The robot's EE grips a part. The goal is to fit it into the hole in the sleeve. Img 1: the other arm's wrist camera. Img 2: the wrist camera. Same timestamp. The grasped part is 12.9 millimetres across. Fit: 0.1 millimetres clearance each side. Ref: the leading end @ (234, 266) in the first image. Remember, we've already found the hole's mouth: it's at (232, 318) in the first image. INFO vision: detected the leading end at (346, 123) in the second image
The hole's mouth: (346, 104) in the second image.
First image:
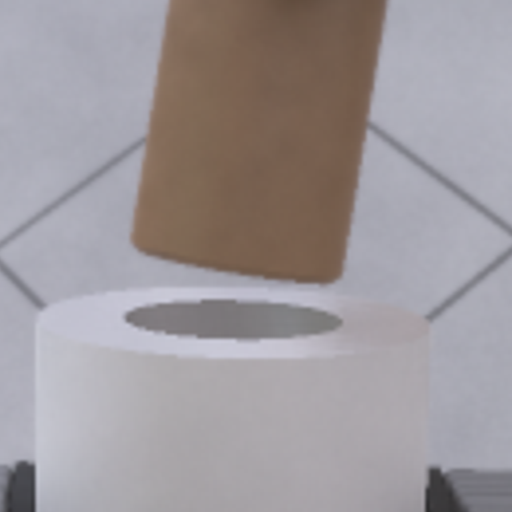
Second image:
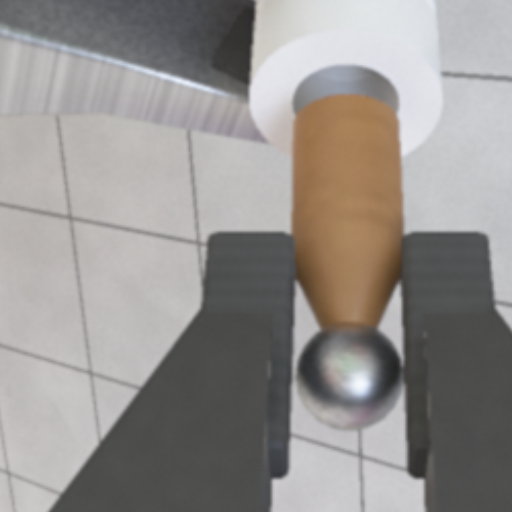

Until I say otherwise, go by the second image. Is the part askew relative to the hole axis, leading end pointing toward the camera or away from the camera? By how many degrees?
9 degrees toward

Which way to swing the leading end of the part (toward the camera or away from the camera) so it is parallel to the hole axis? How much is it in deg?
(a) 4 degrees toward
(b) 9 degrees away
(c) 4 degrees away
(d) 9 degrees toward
b
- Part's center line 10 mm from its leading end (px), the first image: (261, 100)
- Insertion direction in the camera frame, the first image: [-0.01, 1.00, 0.08]
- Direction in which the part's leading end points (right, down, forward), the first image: [-0.16, 0.99, 0.02]
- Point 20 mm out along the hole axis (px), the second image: (345, 233)
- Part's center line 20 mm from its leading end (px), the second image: (348, 272)
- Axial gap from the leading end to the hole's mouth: 3 mm
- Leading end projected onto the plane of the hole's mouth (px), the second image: (346, 104)
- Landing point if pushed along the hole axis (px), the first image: (233, 318)

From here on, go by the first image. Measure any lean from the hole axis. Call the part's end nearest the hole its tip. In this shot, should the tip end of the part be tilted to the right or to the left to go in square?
It should be tilted to the right.
